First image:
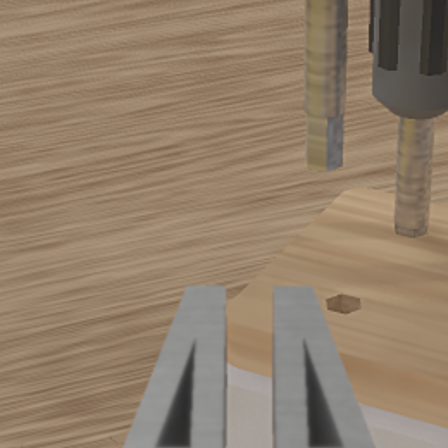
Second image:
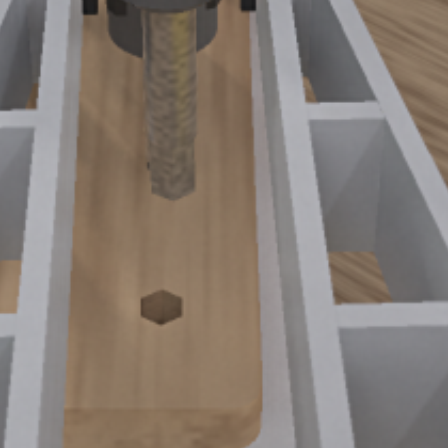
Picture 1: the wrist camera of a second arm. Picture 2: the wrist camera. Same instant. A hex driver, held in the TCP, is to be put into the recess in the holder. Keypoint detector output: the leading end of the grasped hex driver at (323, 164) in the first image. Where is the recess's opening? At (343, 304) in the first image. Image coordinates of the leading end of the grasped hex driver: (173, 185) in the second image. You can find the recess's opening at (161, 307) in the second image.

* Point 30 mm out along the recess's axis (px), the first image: (347, 150)
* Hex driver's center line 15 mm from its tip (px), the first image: (325, 80)
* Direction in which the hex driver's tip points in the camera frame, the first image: [0.01, 0.81, 0.58]
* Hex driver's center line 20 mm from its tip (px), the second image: (170, 72)
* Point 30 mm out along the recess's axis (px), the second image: (157, 156)
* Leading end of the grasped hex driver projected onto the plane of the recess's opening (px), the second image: (176, 324)
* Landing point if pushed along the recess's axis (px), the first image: (321, 305)
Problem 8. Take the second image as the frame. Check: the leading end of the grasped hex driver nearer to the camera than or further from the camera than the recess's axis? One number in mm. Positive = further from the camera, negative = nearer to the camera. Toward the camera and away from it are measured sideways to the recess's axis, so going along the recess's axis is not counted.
-3.3
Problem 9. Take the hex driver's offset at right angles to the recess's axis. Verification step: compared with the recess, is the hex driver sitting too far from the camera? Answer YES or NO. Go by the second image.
NO
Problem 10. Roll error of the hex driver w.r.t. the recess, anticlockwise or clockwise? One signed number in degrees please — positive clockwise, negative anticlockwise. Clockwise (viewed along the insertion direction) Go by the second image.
-2.0
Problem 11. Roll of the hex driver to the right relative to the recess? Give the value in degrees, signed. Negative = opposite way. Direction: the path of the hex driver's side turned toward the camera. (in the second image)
+2.0
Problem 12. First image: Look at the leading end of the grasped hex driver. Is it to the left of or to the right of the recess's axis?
Left
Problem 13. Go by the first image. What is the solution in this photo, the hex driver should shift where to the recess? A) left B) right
B
